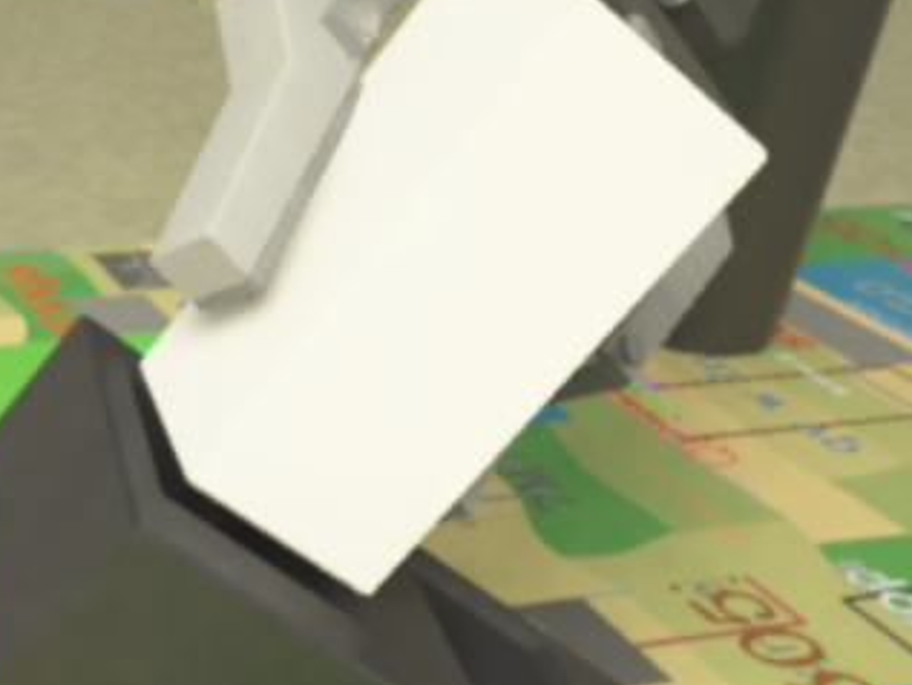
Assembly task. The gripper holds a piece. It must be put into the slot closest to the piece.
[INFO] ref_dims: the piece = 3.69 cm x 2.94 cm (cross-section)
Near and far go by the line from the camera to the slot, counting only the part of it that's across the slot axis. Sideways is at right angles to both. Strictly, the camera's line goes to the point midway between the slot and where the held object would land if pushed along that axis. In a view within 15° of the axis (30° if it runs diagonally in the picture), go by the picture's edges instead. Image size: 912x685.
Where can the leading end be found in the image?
(246, 476)
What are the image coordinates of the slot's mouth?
(239, 483)
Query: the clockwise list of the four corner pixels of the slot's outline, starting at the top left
(133, 363), (293, 473), (356, 616), (172, 495)
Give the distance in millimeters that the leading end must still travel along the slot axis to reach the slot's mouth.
1.3 mm
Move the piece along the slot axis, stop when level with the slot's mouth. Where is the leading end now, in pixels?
(239, 483)
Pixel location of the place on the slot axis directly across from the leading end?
(246, 476)
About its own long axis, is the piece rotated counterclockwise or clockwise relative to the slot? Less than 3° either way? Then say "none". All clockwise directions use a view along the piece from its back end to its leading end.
none
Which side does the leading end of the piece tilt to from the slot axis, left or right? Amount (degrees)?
2° right
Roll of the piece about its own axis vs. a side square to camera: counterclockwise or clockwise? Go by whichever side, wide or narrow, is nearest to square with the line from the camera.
Counterclockwise
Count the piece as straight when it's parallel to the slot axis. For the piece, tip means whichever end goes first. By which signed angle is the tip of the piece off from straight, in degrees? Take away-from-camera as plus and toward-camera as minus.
-2°
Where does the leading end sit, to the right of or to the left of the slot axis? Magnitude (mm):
0.0 mm
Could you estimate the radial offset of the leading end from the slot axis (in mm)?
0.0
